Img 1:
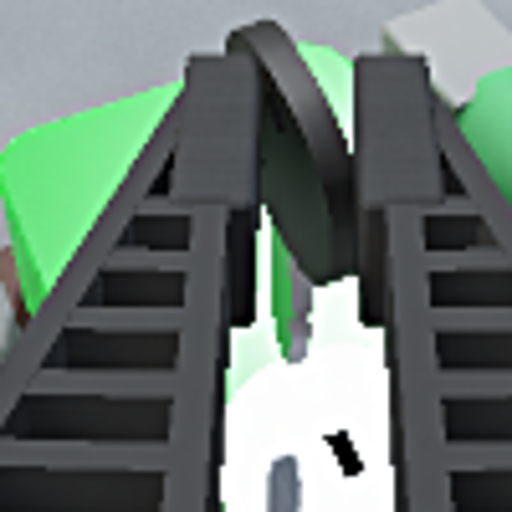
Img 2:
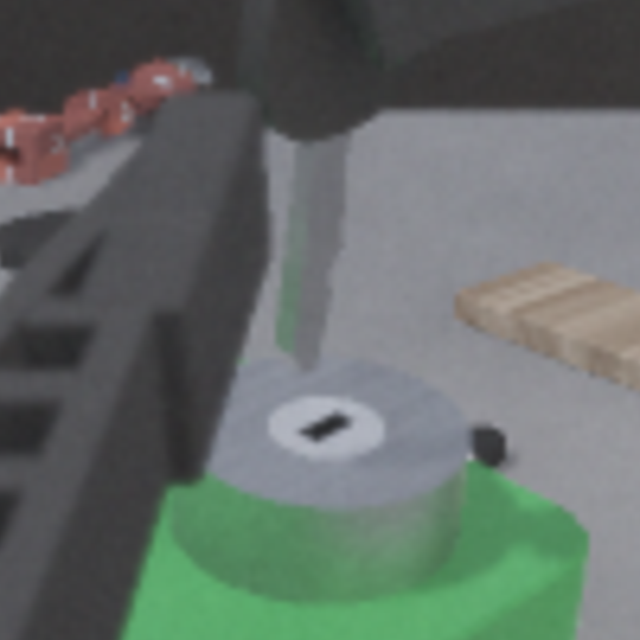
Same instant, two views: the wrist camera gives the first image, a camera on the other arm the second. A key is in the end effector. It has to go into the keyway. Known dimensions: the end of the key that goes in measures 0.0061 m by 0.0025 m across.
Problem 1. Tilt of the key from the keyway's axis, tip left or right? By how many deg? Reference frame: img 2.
0°

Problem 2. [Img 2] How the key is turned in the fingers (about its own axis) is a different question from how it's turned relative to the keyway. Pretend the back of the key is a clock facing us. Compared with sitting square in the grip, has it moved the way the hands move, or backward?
It has moved backward, 25°.

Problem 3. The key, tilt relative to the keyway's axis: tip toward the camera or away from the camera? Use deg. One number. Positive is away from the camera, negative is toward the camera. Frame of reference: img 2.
0

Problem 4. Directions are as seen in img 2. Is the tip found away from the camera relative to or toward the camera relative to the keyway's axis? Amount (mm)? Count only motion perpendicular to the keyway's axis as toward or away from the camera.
8.1 mm toward
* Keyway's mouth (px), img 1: (345, 454)
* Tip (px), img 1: (294, 357)
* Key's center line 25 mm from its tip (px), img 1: (293, 231)
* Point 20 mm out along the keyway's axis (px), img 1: (348, 366)
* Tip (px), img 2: (300, 368)
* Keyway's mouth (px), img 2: (326, 427)
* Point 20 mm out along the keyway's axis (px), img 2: (347, 250)
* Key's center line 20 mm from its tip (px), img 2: (322, 182)
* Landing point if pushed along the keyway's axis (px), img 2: (288, 466)
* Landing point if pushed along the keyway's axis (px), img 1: (295, 405)

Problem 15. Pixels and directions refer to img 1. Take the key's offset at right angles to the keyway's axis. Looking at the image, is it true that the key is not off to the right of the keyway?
Yes

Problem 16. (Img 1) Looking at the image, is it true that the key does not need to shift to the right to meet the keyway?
No
